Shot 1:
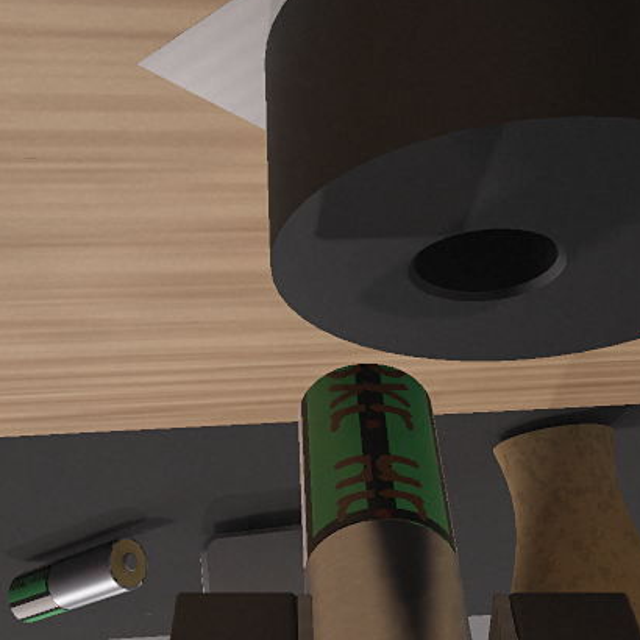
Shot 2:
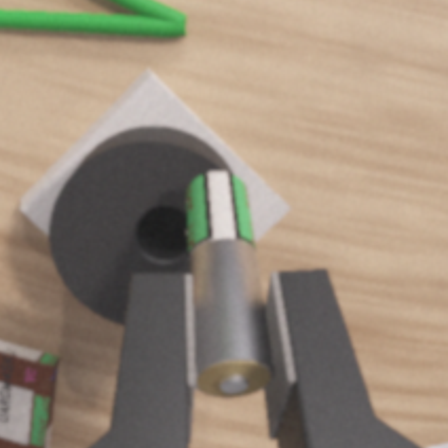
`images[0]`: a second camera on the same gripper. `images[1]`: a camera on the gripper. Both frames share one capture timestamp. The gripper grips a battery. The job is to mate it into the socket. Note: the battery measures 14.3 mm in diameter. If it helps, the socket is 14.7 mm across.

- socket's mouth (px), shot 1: (486,266)
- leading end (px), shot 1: (365,413)
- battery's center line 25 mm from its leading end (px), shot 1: (385,612)
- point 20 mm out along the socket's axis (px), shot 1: (513,461)
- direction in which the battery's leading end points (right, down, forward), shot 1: [0.00, -0.45, 0.90]
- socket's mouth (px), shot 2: (165,235)
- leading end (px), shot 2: (216,193)
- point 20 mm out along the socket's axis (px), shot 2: (162,264)
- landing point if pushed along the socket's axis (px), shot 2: (214,183)
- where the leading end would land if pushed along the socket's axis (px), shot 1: (358,325)
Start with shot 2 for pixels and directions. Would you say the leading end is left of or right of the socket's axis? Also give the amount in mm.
right, 13.0 mm
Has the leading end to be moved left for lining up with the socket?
yes
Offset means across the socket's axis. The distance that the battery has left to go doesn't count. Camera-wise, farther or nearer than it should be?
Nearer
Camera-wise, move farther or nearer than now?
Farther
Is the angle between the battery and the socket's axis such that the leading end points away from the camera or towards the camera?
towards
